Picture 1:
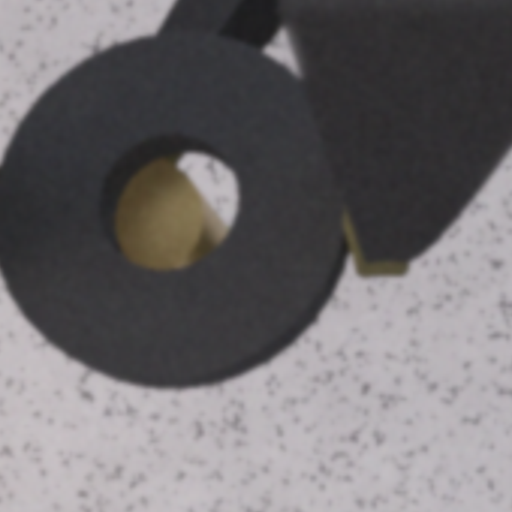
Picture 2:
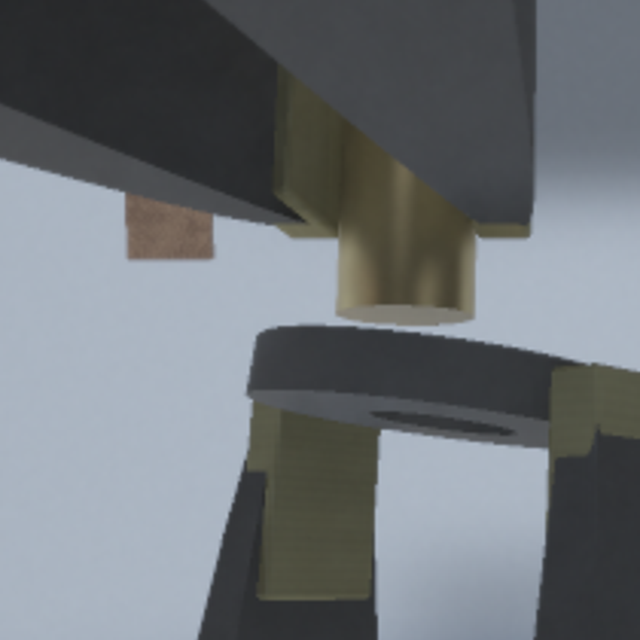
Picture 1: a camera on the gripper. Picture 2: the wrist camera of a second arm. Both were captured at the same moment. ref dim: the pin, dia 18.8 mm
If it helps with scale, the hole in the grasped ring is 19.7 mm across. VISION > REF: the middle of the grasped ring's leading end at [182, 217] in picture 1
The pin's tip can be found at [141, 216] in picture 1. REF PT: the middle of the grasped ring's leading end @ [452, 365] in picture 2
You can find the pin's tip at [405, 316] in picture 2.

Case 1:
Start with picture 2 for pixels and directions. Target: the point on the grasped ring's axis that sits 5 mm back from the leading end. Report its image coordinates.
[446, 402]
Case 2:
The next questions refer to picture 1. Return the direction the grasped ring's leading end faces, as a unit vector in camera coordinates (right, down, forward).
[0.09, 0.22, 0.97]
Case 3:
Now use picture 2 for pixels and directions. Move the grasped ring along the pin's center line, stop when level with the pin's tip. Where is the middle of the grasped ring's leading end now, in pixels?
[453, 312]
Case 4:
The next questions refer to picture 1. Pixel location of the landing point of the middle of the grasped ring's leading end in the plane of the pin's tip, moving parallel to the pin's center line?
[191, 227]
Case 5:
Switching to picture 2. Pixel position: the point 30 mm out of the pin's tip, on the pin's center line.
[398, 539]
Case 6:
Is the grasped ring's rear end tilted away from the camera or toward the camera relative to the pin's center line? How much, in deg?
toward, 1°
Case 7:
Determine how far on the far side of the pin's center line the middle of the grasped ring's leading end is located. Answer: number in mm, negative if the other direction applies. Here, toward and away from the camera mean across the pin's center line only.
-4.4
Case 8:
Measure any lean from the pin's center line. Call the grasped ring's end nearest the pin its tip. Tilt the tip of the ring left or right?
Left
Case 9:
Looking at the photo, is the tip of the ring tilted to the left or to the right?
To the right.
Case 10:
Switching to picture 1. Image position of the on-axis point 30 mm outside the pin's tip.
[89, 168]
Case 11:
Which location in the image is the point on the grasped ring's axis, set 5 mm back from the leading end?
[172, 207]
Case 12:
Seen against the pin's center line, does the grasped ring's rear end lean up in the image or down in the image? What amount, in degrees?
up, 6°
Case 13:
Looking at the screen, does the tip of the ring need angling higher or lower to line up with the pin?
Higher
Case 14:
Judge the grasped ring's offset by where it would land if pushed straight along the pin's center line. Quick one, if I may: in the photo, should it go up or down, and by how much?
Up, 1.7 mm
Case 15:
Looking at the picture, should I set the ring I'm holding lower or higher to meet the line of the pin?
higher
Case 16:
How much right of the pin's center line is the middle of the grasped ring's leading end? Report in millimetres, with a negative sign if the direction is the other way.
7.6
